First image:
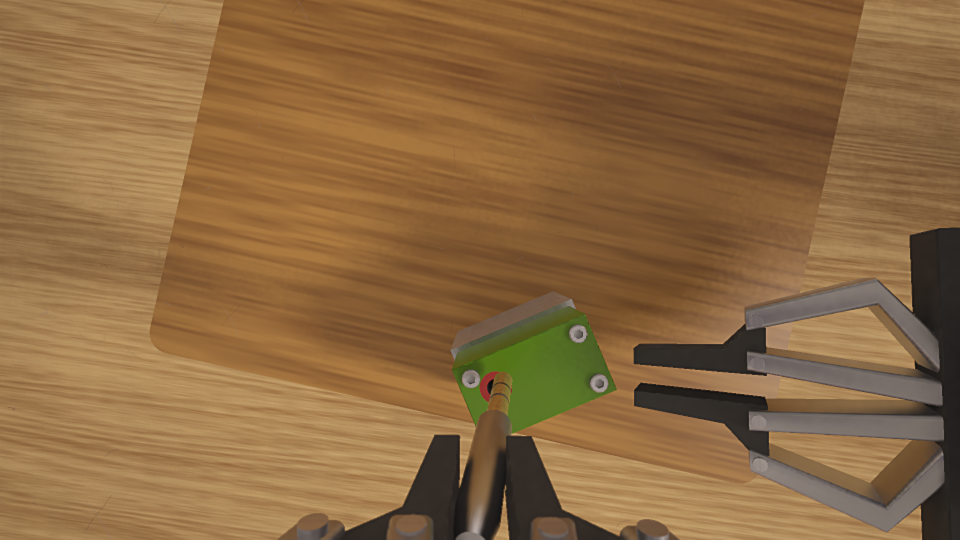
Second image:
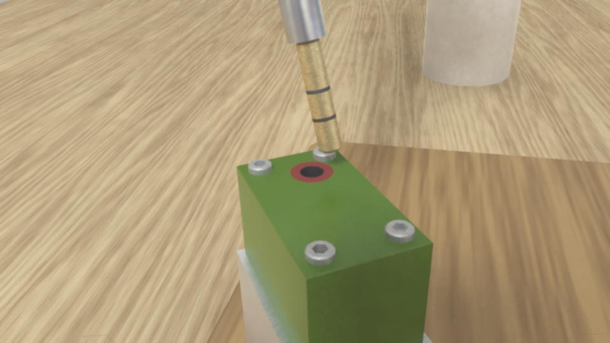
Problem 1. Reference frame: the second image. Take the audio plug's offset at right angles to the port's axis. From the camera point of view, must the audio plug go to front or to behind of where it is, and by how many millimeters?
To behind, 3 mm

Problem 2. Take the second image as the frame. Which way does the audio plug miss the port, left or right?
right

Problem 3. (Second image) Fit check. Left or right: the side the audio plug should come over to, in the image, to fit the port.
Left

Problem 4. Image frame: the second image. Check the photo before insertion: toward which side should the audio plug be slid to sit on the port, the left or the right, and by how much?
The left, 5 mm

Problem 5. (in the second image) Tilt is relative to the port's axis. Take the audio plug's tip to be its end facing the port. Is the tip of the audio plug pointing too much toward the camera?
Yes

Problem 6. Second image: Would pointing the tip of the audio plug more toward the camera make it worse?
Yes

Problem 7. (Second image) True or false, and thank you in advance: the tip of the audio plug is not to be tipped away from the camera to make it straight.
False

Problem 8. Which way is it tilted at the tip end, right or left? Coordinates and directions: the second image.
right

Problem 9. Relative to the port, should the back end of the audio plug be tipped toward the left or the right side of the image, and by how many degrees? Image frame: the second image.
Toward the right side, 11.0 degrees

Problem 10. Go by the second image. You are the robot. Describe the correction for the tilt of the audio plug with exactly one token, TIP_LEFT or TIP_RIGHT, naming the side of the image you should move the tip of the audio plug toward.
TIP_LEFT
